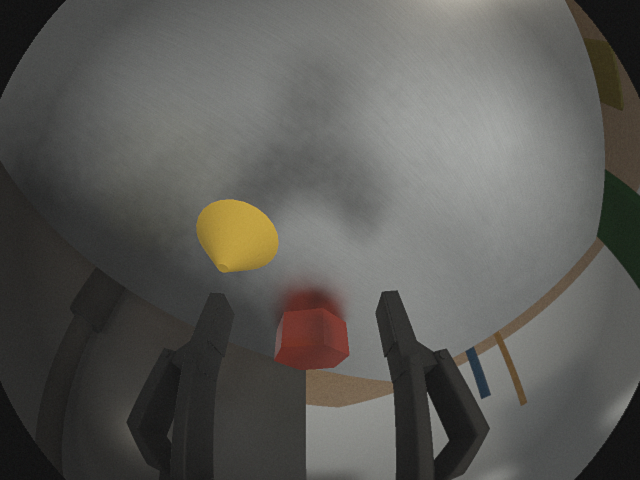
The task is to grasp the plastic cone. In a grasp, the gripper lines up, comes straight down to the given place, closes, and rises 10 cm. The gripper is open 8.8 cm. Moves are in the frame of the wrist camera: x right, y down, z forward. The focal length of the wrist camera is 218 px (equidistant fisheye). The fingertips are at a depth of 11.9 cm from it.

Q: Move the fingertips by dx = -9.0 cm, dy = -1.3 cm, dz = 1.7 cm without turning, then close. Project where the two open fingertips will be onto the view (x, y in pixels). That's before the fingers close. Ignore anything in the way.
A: (144, 270) and (236, 274)

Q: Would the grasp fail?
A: Yes

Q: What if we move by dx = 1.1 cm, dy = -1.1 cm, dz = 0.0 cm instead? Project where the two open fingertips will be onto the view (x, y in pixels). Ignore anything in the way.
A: (246, 287) and (397, 283)

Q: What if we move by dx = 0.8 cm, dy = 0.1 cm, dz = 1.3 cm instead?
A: (248, 301) and (384, 298)
